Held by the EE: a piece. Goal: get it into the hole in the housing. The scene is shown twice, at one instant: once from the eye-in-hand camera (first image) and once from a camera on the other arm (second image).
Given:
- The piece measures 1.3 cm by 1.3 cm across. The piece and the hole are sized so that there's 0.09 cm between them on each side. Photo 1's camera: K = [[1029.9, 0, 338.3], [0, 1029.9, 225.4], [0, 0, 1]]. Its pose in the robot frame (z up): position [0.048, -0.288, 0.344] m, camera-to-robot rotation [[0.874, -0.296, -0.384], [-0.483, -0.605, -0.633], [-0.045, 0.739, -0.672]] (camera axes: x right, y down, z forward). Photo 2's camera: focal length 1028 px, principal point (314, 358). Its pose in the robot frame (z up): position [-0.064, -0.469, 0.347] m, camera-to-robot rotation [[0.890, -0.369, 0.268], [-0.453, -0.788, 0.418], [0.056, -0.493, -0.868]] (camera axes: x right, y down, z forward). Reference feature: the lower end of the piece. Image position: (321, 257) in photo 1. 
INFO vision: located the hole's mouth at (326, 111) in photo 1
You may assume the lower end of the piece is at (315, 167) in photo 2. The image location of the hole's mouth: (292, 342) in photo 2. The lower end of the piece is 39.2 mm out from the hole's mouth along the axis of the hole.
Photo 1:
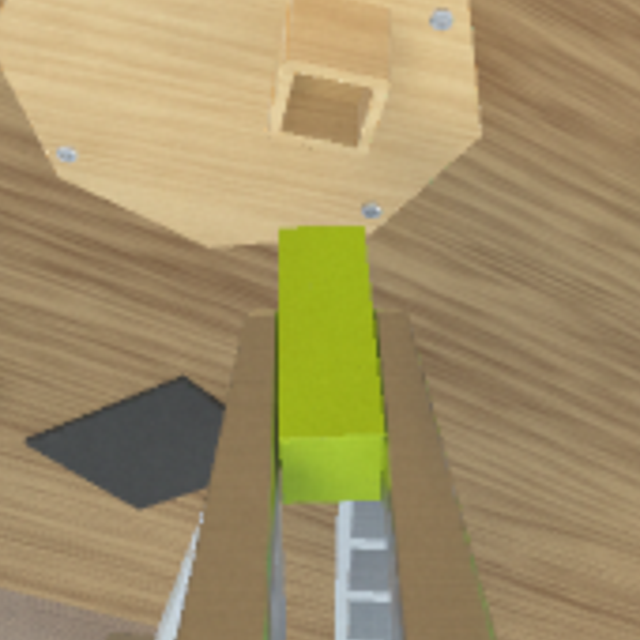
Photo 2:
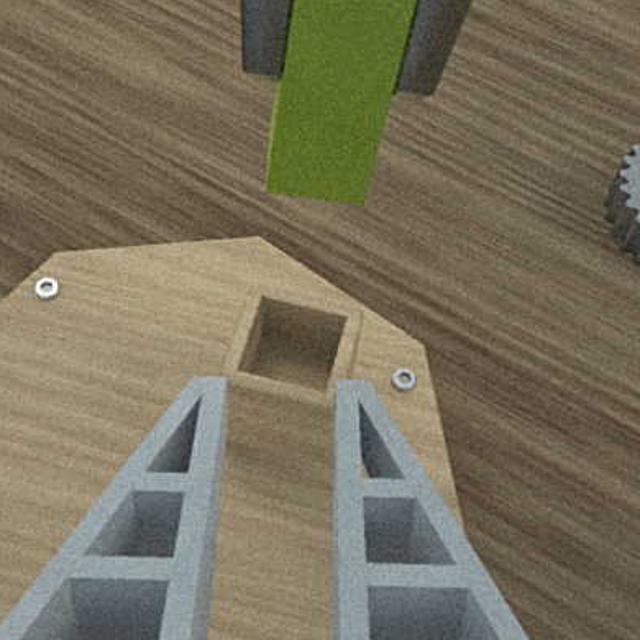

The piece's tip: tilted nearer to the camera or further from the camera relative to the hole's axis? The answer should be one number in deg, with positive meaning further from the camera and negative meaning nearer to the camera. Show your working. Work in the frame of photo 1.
Tip at (321, 257)
30 mm back along its center line: (328, 404)
If it were straight, that would be at (309, 424)
The difference has a component of 18.6 px nearer to the camera
At about 3.97 px/mm, that's 18.6 / 3.97 = 4.7 mm
Its rear end leans asin(4.7 / 30) = 9° that way, so its tip points further from the camera
So: 9
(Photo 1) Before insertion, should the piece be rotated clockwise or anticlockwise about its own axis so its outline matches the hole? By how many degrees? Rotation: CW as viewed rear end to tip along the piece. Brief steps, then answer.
Across its tip, its midline runs from (279, 258) to (363, 256)
Matched to the hole, that would run from (280, 251) to (362, 263)
So it's rolled about 13° anticlockwise
So: Clockwise, 13°
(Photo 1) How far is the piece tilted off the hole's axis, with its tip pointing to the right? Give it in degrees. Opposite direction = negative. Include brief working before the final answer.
Tip at (321, 257)
30 mm back along its center line: (328, 404)
If it were straight, that would be at (309, 424)
The difference has a component of 17.3 px to the right
At about 7.41 px/mm, that's 17.3 / 7.41 = 2.3 mm
Its rear end leans asin(2.3 / 30) = 4° that way, so its tip points to the left
So: -4
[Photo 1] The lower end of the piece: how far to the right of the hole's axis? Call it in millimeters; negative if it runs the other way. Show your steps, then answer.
Tip at (321, 257), hole at (326, 111)
Gap along the axis ≈ 39.2 mm
Pushed straight in, it lands at (333, 93)
Its miss has a component of 5.7 px to the right
Scale that way ≈ 5.46 px/mm
Offset = 5.7 / 5.46 = 1.0 mm
So: 1.0
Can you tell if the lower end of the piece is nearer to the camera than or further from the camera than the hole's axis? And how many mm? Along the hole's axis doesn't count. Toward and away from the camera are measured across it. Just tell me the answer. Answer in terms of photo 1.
Nearer, 4.5 mm
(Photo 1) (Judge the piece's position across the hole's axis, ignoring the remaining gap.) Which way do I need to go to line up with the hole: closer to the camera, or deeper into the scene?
Deeper into the scene.
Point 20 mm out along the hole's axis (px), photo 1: (320, 189)
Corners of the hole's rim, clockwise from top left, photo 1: (294, 73), (375, 89), (356, 147), (279, 132)
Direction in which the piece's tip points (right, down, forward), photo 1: [-0.04, -0.63, 0.78]
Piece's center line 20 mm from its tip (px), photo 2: (340, 41)
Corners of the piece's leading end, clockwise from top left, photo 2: (269, 130), (362, 142), (363, 207), (265, 194)
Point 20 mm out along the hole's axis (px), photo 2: (298, 274)
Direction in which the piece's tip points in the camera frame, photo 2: [-0.15, 0.61, 0.78]
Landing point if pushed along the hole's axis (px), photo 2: (302, 320)
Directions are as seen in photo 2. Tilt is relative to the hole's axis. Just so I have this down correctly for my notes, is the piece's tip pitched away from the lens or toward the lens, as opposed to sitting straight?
Toward
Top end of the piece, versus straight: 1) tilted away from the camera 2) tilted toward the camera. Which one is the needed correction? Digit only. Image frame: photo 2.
2
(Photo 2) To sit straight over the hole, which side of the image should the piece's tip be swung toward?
Right
